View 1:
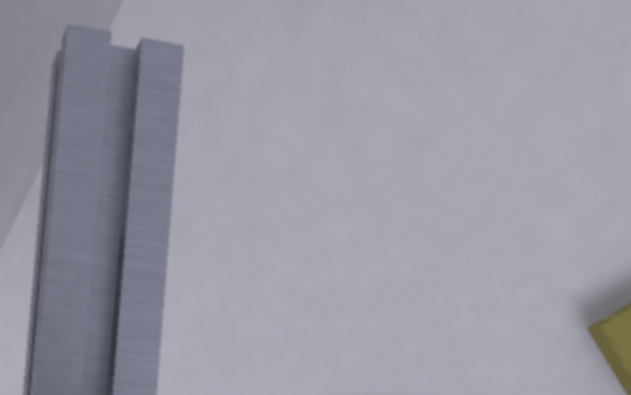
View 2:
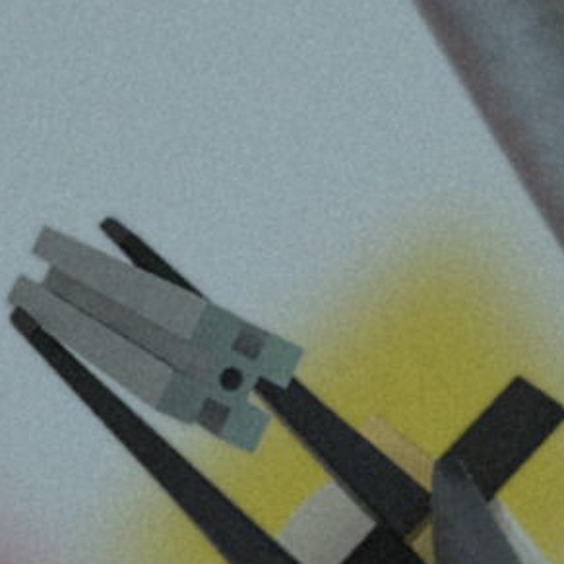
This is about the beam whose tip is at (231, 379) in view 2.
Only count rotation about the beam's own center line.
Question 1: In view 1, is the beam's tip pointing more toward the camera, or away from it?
away
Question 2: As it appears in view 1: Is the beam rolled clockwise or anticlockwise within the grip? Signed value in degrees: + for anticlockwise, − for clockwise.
-17.6
